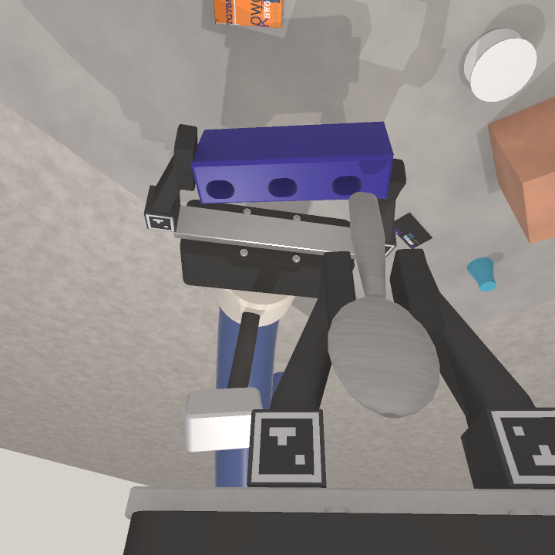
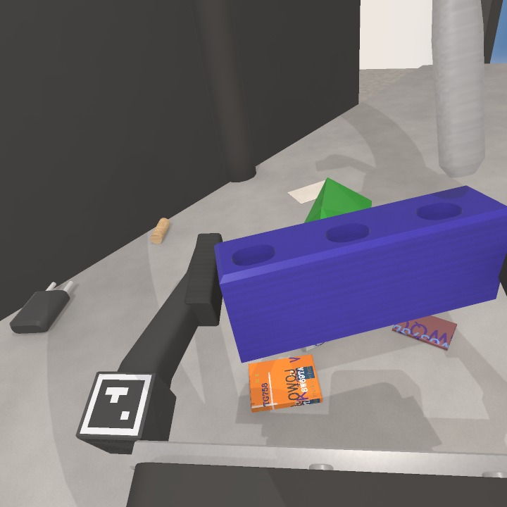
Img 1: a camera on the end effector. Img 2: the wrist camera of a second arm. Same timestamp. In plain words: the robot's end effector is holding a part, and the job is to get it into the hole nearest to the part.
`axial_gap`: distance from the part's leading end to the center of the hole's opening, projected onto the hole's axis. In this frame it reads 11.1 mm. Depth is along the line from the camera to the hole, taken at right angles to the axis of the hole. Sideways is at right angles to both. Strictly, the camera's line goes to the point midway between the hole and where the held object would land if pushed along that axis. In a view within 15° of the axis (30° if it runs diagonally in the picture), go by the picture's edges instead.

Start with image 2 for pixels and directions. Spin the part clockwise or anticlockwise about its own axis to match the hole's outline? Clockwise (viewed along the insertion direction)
Anticlockwise

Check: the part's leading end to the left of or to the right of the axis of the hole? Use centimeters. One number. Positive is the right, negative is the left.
0.52

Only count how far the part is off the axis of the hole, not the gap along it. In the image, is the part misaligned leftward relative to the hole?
No

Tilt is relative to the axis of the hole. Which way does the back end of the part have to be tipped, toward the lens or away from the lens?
Toward the lens

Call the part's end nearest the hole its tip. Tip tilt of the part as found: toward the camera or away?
As found, the tip is tilted 7.3° toward the camera.

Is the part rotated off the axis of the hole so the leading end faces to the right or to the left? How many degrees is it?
Right, 9.1°

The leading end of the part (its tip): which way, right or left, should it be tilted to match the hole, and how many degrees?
Left, 9.1°

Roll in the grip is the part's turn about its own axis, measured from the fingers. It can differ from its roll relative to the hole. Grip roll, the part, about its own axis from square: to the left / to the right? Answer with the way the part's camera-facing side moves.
Left

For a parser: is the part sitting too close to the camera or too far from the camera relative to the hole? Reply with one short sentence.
It is too far from the camera.
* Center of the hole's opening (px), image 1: (346, 185)
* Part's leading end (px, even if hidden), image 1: (362, 198)
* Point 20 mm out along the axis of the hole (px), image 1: (349, 210)
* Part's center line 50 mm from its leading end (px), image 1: (369, 253)
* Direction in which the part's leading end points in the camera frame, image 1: [0.12, -0.56, 0.82]
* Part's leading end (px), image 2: (462, 174)
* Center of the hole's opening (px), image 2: (438, 211)
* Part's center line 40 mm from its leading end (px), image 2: (456, 28)
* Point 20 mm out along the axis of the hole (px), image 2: (445, 150)
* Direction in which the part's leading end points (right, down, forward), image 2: [0.25, 0.90, 0.36]
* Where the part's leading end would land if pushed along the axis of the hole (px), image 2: (457, 206)
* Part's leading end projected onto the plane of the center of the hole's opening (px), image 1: (360, 185)

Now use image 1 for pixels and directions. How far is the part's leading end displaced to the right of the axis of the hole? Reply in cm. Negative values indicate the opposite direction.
0.64

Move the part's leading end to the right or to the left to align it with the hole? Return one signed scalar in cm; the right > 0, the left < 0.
-0.64
